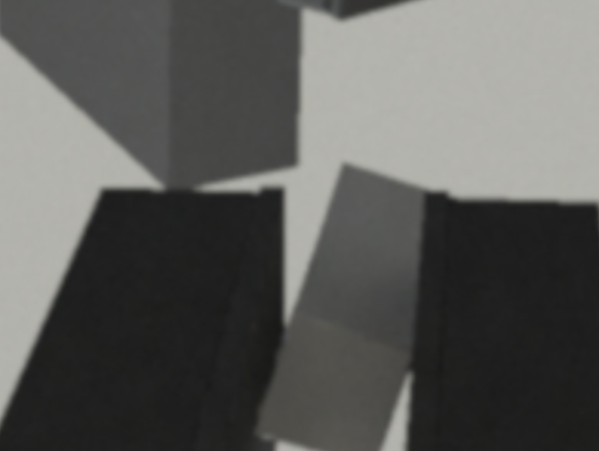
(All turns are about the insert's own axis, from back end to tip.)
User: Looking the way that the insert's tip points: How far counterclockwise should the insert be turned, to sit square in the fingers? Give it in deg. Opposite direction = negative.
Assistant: 16
